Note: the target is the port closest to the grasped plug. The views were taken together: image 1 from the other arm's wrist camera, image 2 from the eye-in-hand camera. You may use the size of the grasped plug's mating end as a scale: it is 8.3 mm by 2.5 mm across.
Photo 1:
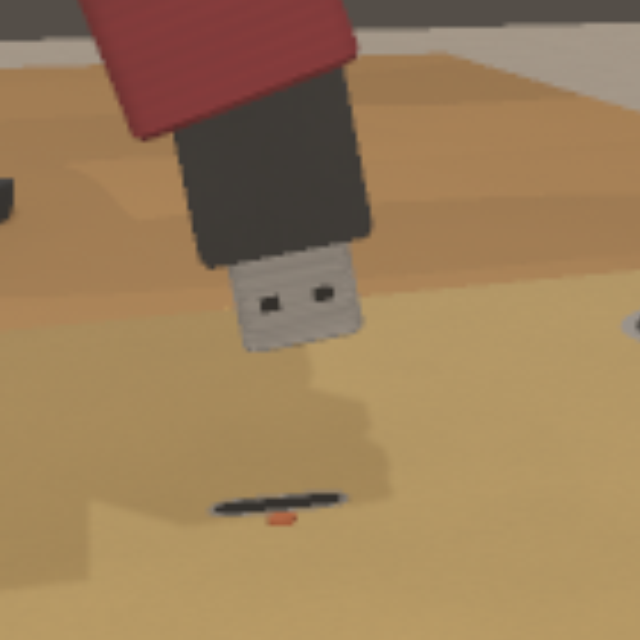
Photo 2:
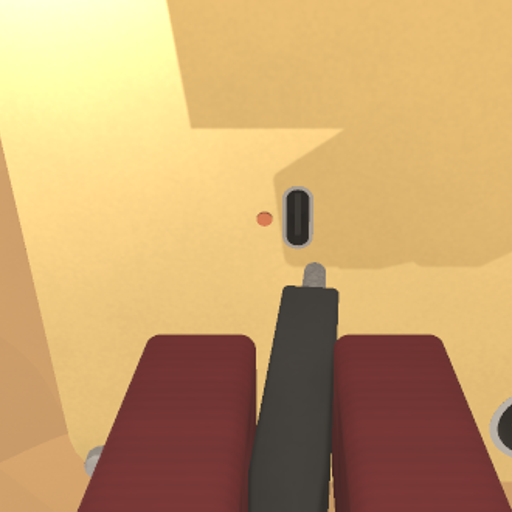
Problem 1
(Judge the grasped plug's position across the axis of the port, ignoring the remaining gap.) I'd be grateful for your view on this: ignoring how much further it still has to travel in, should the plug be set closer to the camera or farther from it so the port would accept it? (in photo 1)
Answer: closer
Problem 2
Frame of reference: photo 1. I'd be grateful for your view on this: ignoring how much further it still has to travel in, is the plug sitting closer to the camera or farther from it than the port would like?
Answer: farther
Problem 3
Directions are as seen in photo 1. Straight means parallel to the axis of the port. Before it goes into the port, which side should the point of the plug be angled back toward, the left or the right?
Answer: It should be angled back toward the left.
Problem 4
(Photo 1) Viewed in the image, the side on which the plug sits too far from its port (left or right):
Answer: Right
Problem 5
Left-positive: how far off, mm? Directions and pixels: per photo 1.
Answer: -2.7 mm
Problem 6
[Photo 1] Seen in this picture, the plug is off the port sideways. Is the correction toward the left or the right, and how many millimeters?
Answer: Toward the left, 2.7 mm
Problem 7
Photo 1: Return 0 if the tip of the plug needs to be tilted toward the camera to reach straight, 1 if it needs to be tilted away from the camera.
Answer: 0
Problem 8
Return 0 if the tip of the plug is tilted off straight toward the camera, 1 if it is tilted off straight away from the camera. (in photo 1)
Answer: 1
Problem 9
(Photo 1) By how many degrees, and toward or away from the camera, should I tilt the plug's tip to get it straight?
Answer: 6 degrees, toward the camera.
